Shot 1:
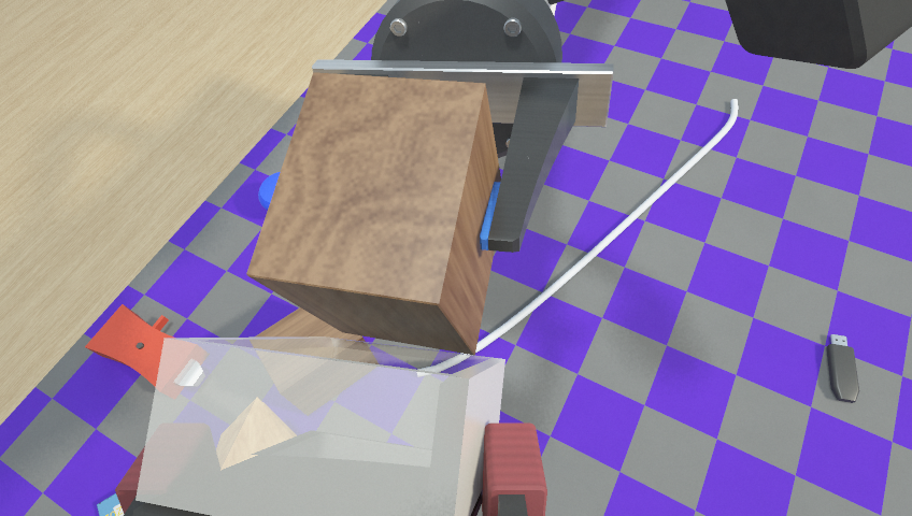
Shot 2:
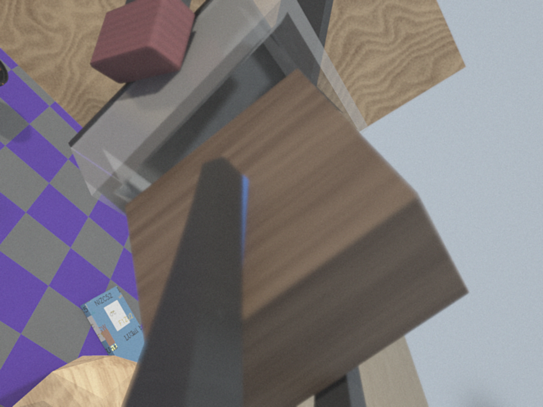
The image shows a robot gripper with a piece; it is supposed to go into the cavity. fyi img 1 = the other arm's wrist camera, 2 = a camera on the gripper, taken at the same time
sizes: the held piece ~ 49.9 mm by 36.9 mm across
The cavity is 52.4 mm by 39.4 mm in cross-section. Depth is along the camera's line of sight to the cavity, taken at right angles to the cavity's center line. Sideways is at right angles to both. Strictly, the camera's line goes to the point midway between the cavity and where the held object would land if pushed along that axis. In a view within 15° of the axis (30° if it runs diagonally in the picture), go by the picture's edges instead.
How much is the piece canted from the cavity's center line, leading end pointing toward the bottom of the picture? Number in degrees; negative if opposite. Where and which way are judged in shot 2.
-12

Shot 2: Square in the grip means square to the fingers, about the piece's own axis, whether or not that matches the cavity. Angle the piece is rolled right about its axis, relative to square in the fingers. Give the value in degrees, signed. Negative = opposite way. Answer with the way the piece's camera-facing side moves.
0

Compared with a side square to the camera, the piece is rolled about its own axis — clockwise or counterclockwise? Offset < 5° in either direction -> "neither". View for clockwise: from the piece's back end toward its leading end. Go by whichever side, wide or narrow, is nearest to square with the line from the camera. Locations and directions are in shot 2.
Counterclockwise

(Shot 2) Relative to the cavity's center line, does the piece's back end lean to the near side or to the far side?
Near side

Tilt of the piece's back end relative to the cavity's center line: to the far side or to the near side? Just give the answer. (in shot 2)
Near side

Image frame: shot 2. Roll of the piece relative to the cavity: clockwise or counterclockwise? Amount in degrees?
1° clockwise

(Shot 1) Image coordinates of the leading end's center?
[379, 322]

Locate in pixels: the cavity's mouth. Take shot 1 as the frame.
[374, 351]

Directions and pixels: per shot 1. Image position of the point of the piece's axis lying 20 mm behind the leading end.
[399, 238]

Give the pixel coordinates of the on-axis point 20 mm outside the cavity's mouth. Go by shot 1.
[386, 256]

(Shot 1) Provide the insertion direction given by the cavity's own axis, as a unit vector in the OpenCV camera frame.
[-0.11, 0.99, -0.12]

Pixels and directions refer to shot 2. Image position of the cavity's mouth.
[252, 156]

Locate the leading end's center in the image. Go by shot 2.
[252, 183]

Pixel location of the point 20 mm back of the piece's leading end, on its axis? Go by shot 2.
[279, 236]

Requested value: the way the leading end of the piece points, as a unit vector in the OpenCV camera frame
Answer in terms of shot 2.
[-0.33, -0.61, 0.72]

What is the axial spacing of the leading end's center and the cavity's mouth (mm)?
6

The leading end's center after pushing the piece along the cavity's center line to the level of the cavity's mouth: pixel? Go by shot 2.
[241, 173]

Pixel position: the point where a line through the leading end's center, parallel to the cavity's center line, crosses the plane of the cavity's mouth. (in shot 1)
[375, 349]
